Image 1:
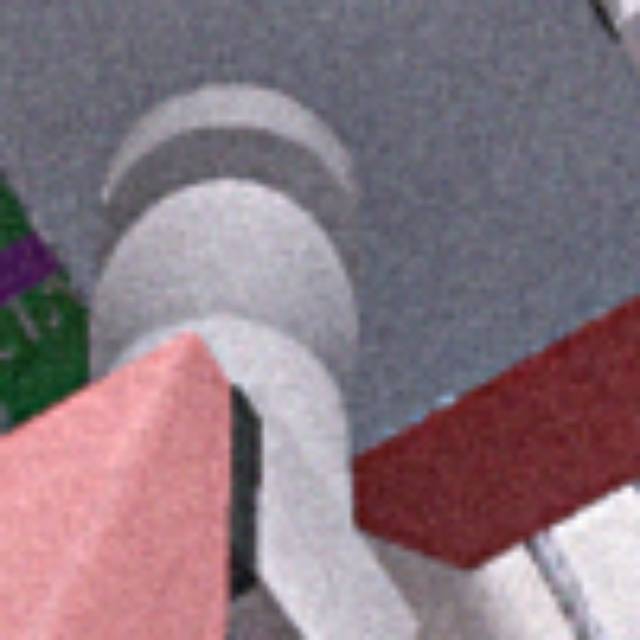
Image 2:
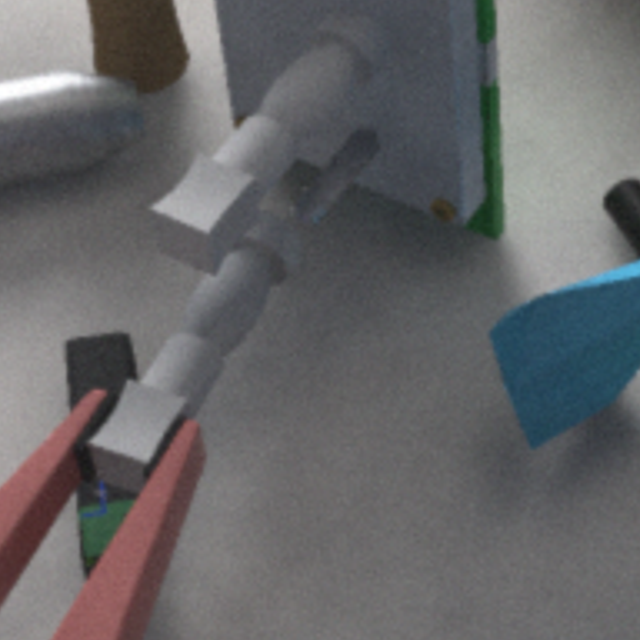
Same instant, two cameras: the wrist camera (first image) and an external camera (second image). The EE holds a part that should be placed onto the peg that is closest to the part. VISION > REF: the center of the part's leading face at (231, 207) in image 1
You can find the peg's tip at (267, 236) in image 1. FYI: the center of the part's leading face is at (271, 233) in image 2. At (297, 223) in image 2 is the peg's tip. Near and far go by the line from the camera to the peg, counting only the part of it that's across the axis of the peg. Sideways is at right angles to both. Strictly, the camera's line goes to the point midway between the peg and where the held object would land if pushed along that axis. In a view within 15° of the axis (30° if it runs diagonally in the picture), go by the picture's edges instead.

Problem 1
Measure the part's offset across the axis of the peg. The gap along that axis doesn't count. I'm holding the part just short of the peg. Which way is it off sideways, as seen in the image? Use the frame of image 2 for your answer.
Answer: Left.
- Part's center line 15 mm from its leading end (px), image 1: (226, 287)
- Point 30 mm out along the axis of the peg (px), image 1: (247, 354)
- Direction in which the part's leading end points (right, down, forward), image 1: [0.06, -0.45, 0.89]
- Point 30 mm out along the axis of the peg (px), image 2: (227, 309)
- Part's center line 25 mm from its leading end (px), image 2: (223, 311)
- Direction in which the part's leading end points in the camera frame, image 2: [0.33, -0.74, 0.58]
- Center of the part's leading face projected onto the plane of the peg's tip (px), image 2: (284, 218)
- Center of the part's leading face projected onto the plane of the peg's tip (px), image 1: (235, 190)
